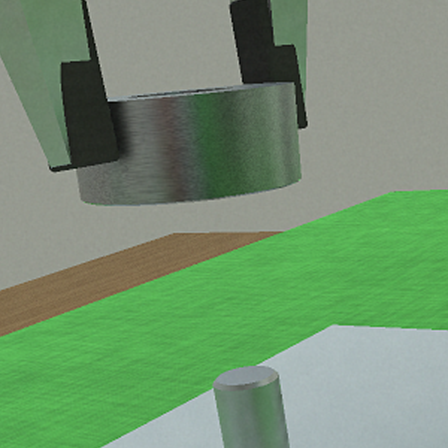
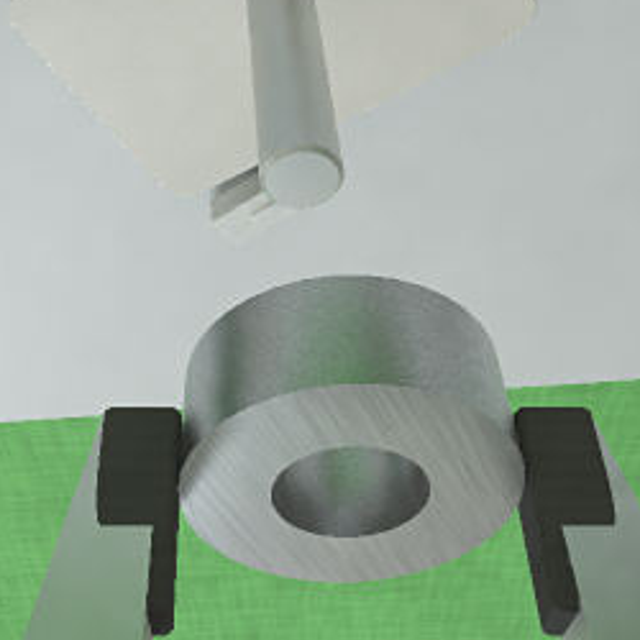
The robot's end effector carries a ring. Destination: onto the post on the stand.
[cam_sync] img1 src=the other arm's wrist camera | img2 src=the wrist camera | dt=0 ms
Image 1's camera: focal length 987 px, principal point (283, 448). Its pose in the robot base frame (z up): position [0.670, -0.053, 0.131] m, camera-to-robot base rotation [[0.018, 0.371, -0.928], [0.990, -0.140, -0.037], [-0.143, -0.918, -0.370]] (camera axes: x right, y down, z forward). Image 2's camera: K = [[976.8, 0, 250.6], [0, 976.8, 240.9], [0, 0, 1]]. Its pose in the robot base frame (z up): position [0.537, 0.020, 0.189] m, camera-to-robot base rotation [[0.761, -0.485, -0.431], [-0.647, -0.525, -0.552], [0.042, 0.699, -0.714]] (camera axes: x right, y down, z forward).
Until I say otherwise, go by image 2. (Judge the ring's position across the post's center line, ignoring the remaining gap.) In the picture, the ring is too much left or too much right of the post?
Too much right
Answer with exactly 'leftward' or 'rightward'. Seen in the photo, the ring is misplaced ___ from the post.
rightward
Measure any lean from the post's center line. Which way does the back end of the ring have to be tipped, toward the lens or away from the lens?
Away from the lens
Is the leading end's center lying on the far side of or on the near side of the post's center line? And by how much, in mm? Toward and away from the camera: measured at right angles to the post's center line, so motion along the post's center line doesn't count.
Far side, 3.8 mm
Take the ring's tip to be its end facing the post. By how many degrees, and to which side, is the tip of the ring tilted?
2° to the right
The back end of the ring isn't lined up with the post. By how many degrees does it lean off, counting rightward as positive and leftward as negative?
-2°
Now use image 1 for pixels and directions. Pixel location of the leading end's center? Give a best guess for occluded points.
(191, 188)
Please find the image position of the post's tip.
(245, 375)
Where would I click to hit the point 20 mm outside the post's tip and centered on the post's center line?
(228, 277)
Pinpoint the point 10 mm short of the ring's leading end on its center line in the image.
(185, 132)
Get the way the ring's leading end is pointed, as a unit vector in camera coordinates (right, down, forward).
[0.08, 0.93, 0.37]
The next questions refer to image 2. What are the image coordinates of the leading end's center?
(340, 385)
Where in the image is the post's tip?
(302, 180)
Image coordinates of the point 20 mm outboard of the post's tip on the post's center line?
(313, 272)
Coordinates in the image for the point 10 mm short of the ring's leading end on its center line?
(346, 447)
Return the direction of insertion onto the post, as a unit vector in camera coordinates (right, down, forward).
[-0.04, -0.70, 0.71]
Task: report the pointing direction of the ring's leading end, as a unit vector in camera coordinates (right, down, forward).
[0.00, -0.67, 0.74]
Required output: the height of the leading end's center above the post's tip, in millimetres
37.4 mm
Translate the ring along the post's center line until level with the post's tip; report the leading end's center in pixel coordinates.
(315, 197)
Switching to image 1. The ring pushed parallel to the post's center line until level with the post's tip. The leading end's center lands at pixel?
(224, 377)
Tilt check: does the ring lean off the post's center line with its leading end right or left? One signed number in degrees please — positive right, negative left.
-3
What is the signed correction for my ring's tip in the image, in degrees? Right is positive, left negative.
3°
